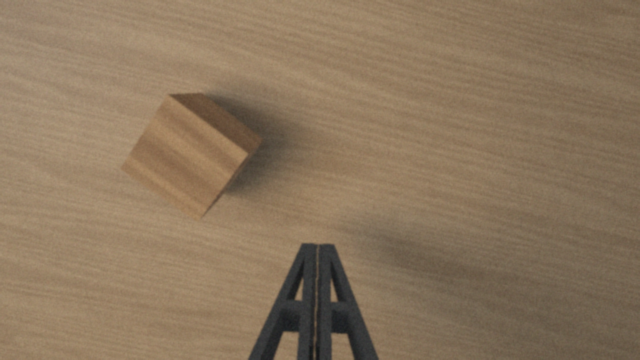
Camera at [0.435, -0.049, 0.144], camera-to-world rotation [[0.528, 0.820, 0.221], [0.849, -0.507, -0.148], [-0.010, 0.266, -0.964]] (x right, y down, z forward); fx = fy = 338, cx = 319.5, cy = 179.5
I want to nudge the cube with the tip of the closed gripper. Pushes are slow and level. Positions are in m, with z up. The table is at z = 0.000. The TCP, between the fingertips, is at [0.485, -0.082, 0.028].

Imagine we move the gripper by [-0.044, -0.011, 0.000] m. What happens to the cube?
It slides, and turns counterclockwise by about 10° (seen from above).
